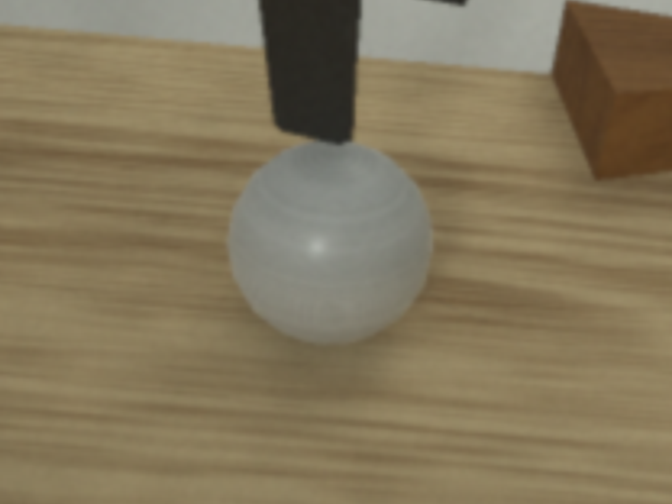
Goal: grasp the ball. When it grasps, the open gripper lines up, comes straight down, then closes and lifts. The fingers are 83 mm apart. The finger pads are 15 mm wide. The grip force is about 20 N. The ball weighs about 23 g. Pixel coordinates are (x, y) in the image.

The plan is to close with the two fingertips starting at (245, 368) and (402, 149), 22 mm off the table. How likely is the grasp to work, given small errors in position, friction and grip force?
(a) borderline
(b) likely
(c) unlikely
b
